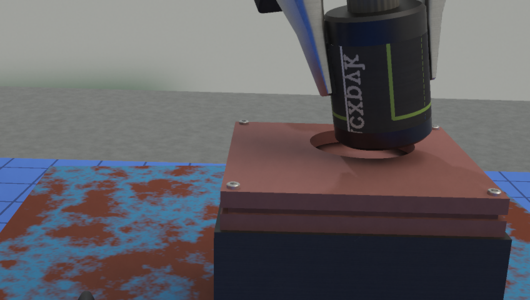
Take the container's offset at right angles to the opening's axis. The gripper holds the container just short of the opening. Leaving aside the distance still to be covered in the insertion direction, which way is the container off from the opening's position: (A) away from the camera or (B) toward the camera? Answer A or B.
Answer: B

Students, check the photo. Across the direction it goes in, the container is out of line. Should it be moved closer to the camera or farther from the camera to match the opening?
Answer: Farther

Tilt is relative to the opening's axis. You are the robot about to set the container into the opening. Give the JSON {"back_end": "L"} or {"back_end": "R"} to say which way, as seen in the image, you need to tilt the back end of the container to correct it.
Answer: {"back_end": "R"}

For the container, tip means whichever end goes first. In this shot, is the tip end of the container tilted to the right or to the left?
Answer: It's tilted to the right.

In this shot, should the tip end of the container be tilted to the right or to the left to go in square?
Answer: It should be tilted to the left.

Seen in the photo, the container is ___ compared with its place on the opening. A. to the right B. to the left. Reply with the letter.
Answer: A

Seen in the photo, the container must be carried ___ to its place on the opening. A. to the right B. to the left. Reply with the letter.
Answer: B

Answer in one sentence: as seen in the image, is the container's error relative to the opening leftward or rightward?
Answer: Its error is rightward.

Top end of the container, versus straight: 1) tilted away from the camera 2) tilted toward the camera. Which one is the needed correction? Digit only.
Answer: 1

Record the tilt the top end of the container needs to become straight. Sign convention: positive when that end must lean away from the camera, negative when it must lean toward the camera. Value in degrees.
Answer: 5°
